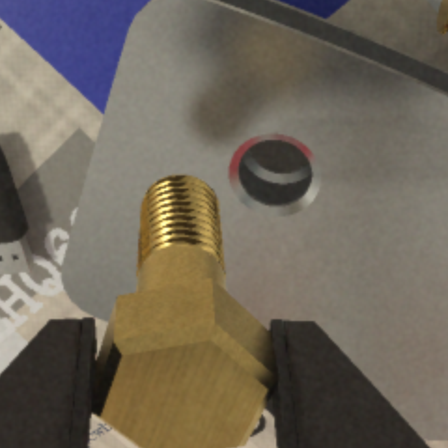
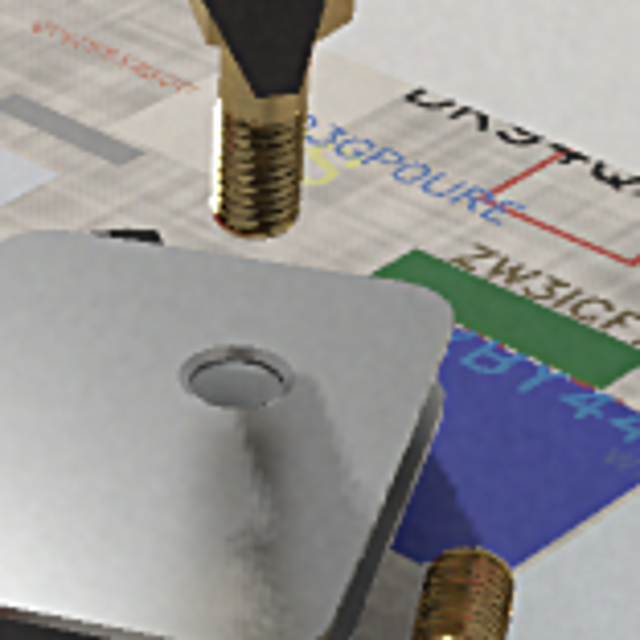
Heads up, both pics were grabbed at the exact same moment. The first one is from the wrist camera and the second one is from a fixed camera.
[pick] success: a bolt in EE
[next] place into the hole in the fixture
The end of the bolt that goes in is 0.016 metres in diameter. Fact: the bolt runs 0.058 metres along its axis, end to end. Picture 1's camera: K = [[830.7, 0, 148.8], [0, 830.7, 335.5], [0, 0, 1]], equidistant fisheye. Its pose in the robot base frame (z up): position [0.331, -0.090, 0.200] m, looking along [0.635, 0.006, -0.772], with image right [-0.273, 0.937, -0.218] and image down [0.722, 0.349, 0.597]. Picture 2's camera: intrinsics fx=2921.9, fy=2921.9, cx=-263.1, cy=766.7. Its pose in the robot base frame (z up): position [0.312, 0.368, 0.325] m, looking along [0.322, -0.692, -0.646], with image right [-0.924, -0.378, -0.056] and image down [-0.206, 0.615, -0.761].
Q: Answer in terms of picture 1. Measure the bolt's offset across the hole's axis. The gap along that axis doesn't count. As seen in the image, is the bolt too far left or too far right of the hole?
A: Too far left
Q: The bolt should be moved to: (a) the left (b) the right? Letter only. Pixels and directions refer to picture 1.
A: b
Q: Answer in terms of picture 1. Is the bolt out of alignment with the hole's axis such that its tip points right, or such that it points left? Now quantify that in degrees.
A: left, 11 degrees
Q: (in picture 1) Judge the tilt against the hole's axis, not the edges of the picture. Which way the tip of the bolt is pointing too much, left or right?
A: It points too much to the left.
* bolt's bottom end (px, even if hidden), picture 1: [179, 206]
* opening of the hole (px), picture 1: [274, 176]
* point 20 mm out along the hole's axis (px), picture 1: [265, 218]
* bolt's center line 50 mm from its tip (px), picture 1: [182, 369]
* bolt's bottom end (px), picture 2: [255, 213]
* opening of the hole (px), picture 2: [236, 376]
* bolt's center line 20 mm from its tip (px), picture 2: [261, 125]
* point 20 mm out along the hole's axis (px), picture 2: [242, 280]
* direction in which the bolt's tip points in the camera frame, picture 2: [0.09, 0.62, 0.78]
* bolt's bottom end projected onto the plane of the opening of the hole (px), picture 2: [248, 326]
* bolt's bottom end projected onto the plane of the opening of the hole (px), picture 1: [199, 157]
